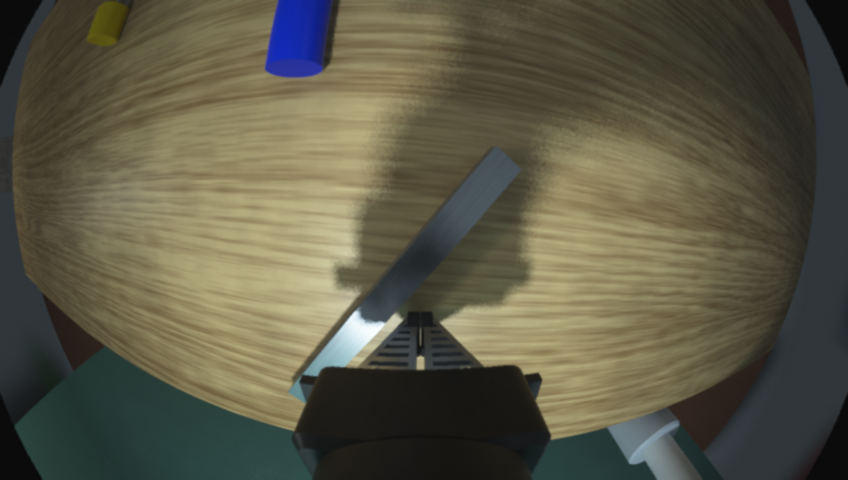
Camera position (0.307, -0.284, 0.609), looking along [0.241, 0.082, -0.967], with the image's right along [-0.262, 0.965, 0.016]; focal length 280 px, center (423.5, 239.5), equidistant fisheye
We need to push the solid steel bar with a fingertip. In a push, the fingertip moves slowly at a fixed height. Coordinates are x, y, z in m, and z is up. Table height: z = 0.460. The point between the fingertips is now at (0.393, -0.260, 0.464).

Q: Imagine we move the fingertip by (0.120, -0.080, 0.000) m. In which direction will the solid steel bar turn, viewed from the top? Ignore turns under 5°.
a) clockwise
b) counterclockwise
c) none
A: c

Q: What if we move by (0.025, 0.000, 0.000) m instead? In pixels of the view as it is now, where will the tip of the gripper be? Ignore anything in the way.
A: (410, 354)

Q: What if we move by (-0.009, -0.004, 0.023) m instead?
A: (416, 330)

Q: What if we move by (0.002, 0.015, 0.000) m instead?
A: (443, 331)

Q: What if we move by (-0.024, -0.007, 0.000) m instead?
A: (419, 285)
